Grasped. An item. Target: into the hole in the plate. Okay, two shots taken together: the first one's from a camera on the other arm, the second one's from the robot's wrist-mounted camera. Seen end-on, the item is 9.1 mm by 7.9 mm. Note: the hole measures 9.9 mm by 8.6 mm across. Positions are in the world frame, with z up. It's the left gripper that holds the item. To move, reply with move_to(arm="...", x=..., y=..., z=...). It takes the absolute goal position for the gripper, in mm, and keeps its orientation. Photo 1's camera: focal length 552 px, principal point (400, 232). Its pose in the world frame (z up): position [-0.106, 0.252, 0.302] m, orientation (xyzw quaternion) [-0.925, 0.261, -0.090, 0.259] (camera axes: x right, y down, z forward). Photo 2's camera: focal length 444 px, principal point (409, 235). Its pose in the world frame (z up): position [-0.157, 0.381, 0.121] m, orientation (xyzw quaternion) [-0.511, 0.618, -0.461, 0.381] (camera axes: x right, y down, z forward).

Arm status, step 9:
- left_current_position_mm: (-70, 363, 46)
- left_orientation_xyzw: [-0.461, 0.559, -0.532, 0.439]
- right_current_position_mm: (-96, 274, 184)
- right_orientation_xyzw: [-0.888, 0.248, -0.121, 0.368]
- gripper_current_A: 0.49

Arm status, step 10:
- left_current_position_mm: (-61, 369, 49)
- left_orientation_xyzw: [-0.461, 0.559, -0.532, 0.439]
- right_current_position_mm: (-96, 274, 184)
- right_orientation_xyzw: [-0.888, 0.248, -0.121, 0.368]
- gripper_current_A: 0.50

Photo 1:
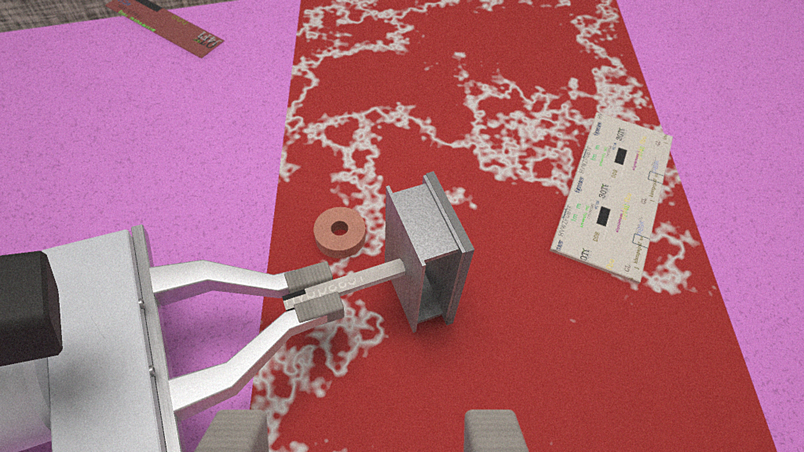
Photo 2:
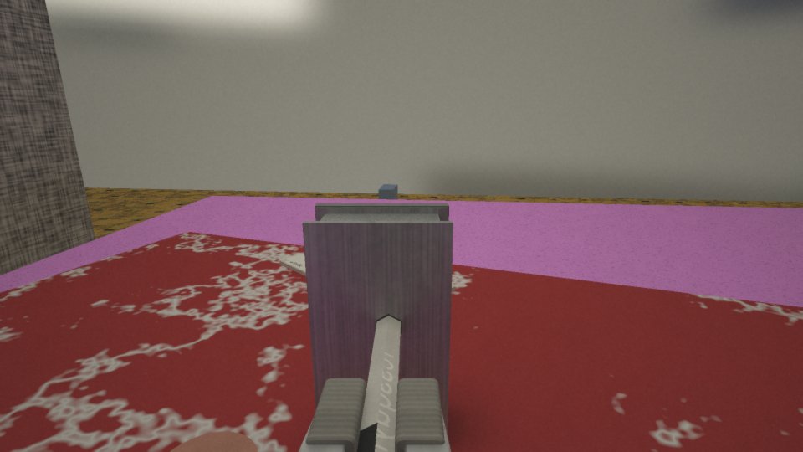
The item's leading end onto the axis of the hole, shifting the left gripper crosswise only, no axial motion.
move_to(arm="left", x=-61, y=369, z=49)
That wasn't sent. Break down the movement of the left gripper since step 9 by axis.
(9, 6, 3)
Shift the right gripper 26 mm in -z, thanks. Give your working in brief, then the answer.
Now at (-96, 274, 184)
Move by (0, 0, -26)
x: -96 + 0 = -96
y: 274 + 0 = 274
z: 184 - 26 = 158
=> move_to(arm="right", x=-96, y=274, z=158)
